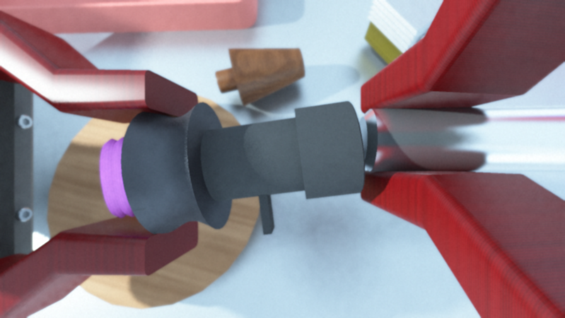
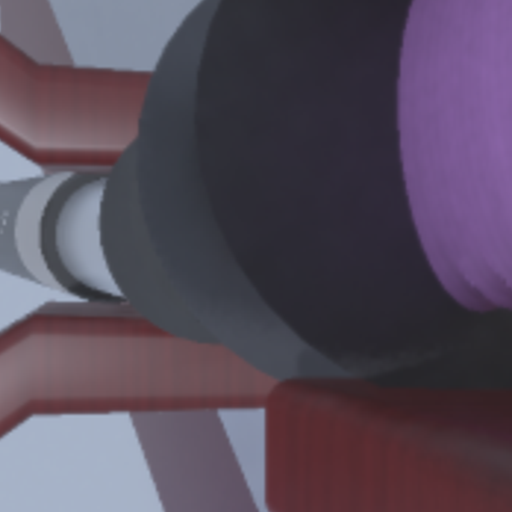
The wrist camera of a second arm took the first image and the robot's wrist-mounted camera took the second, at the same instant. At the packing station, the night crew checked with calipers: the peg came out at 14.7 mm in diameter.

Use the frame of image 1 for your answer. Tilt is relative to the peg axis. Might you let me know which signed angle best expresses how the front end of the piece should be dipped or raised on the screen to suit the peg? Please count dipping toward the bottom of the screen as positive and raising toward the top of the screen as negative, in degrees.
+7°
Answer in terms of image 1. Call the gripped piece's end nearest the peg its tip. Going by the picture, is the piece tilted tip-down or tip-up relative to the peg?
tip-up
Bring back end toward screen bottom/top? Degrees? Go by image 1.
Toward screen top, 7°
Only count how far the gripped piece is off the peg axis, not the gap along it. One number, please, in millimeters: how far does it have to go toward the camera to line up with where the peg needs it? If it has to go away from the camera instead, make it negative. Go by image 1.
-1.6 mm
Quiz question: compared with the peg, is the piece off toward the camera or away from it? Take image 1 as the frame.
Toward it
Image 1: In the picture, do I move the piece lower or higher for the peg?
Move it higher in the picture.
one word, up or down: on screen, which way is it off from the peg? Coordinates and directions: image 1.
down
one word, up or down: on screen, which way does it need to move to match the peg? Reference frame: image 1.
up
